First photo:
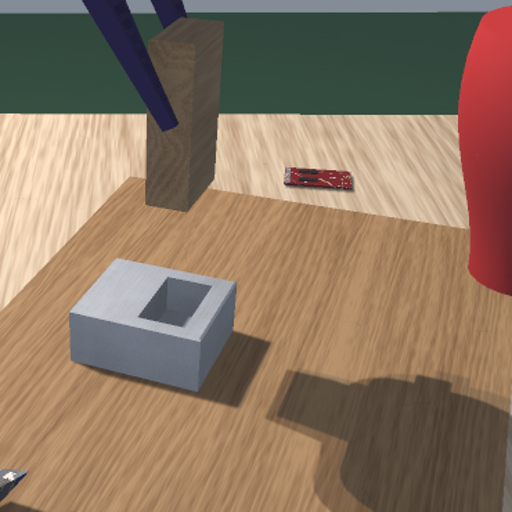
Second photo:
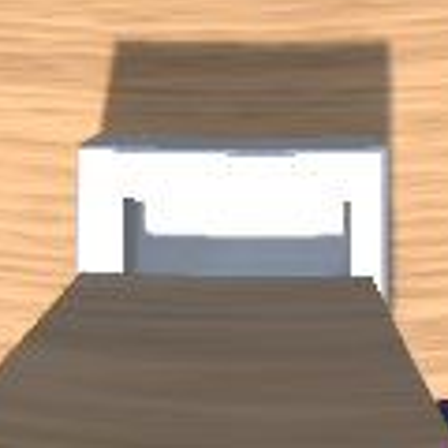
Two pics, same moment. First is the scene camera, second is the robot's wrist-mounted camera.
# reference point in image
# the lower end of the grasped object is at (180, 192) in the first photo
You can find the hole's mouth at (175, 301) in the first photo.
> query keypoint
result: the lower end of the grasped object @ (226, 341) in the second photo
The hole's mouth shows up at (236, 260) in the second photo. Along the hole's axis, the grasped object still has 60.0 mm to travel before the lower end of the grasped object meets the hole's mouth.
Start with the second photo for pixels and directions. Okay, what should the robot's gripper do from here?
It's lined up and straight, so push it straight in.
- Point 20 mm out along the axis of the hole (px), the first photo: (177, 266)
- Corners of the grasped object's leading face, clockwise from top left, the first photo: (175, 174), (212, 180), (186, 212), (147, 205)
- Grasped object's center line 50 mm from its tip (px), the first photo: (184, 88)
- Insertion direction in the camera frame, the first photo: [0.01, 0.84, 0.55]
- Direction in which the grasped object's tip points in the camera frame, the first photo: [0.02, 0.84, 0.54]
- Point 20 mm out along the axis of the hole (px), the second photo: (233, 282)
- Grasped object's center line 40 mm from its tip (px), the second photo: (212, 441)
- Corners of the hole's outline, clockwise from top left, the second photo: (123, 198), (350, 200), (350, 316), (123, 313)
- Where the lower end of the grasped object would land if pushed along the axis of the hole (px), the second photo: (236, 260)
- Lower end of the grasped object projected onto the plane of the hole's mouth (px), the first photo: (176, 301)
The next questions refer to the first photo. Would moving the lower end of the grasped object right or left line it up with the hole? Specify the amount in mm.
Left, 0.1 mm
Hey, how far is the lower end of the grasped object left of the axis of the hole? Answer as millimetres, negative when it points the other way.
-0.1
